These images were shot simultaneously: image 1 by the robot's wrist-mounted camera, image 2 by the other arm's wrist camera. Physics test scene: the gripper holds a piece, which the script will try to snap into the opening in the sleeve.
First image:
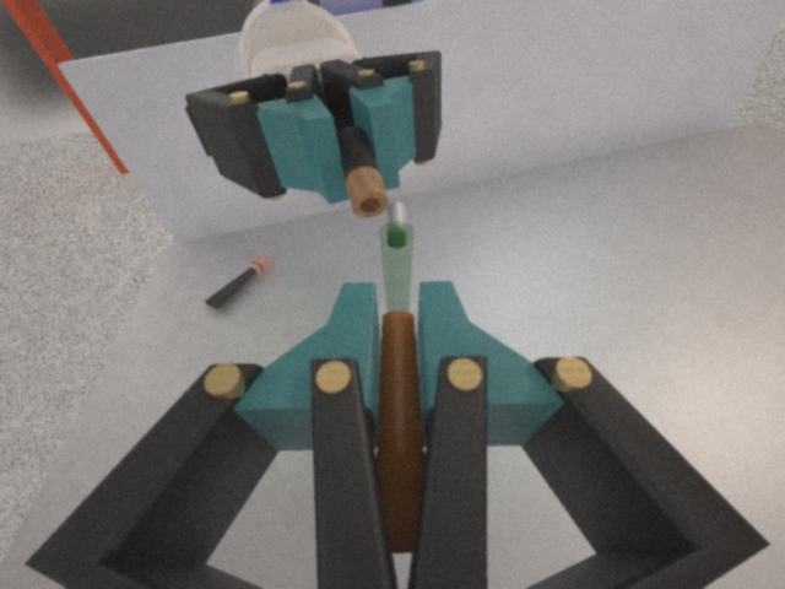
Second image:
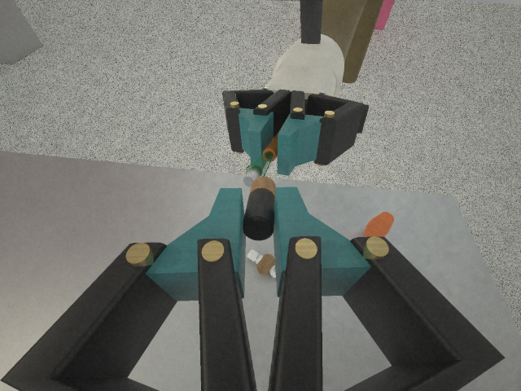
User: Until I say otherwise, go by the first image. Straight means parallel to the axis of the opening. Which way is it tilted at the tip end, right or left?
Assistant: right
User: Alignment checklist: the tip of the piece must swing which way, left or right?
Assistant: left
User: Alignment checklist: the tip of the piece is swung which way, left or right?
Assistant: right
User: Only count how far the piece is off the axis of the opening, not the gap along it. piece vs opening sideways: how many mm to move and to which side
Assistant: 5.8 mm, left
